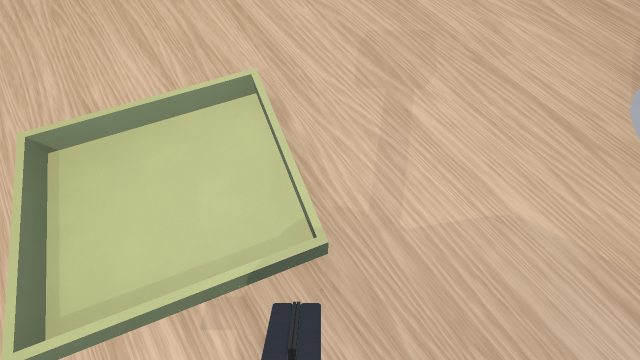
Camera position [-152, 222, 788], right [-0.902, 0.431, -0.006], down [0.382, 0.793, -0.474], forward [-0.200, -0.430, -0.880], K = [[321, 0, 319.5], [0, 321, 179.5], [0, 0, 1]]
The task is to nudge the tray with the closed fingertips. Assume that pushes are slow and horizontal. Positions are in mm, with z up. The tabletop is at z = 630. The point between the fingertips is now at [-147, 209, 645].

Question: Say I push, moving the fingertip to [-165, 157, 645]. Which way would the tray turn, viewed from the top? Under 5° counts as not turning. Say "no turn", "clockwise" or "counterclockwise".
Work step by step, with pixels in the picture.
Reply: The push goes from [297, 324] to [288, 201].
In the picture, it goes mostly up.
The center of mass is at [170, 194]. Projected to the push's height, it's at [162, 187].
The push's line passes right of the center of mass.
Pushing up, right of the center of mass, turns it counterclockwise.
Answer: counterclockwise

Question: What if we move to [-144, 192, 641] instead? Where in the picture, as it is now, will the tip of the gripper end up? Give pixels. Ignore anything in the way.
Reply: [277, 291]

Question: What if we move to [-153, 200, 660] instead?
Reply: [299, 290]

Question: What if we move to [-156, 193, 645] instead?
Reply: [302, 278]

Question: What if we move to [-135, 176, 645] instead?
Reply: [243, 265]
